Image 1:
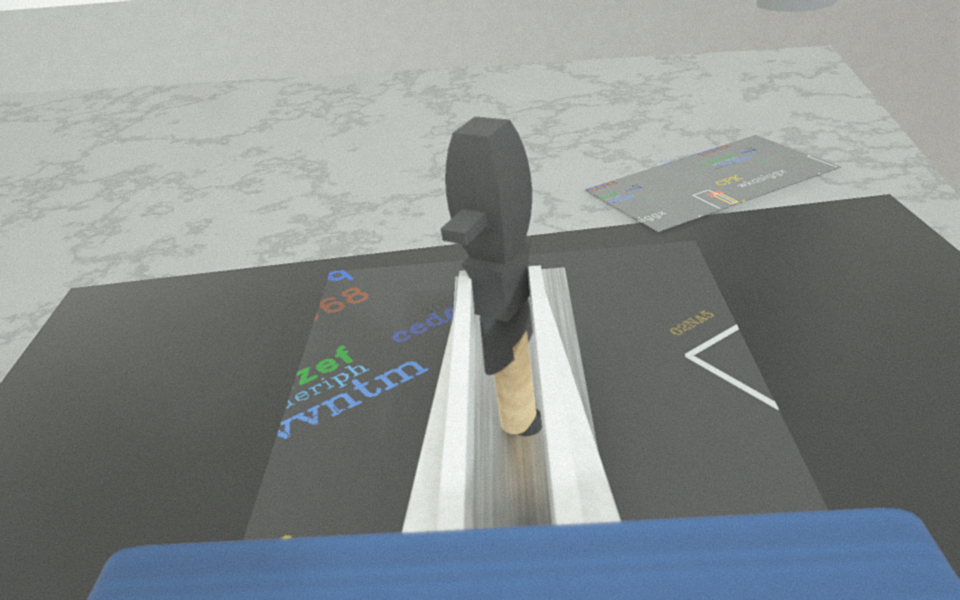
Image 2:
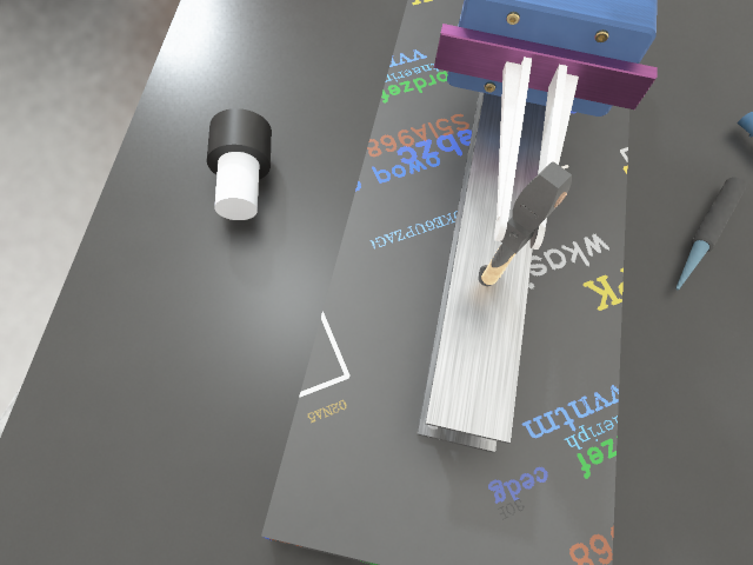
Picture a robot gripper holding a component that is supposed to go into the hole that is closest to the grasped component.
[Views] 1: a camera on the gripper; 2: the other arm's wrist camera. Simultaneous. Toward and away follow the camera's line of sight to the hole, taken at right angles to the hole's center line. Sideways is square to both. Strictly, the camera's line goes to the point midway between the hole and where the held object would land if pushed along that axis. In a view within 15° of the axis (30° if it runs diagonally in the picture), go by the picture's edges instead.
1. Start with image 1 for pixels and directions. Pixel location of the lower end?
(518, 420)
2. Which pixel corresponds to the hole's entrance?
(526, 421)
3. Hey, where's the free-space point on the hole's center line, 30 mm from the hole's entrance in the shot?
(516, 303)
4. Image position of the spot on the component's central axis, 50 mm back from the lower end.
(492, 213)
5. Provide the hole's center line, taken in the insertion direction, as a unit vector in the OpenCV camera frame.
[0.10, 0.85, 0.52]
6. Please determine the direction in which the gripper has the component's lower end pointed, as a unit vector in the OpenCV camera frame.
[0.12, 0.83, 0.55]
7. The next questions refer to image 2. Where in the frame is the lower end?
(491, 276)
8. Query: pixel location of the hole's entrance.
(486, 275)
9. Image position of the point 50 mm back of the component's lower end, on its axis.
(535, 206)
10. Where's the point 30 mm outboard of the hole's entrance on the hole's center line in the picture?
(508, 238)
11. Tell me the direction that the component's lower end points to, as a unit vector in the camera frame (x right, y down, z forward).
[-0.11, 0.43, 0.90]
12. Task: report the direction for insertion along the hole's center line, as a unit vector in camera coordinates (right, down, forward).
[-0.08, 0.41, 0.91]
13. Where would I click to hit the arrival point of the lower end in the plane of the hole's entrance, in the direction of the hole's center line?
(490, 276)
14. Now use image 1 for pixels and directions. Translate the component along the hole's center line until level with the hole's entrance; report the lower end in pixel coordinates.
(518, 421)
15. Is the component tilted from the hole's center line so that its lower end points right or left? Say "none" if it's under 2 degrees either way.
none
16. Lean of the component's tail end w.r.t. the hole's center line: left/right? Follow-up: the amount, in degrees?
left, 1 degree
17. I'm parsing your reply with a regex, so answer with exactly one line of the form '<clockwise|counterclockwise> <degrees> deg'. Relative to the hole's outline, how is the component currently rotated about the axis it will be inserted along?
clockwise 30 deg
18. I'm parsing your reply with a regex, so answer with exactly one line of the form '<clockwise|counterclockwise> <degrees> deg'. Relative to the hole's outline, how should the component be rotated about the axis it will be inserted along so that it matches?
counterclockwise 30 deg
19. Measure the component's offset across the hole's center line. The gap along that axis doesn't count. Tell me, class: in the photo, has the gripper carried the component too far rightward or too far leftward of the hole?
It has carried it too far leftward.
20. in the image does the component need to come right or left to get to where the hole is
right
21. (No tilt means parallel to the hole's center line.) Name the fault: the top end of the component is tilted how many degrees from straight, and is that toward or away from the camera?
2 degrees toward the camera
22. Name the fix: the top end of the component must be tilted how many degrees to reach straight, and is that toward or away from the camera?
2 degrees away from the camera
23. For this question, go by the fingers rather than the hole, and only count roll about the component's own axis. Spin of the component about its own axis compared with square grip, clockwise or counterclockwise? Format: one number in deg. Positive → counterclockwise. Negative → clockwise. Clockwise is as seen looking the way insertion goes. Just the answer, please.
-30
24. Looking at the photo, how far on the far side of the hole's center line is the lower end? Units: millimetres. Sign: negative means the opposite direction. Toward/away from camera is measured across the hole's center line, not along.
+0.1
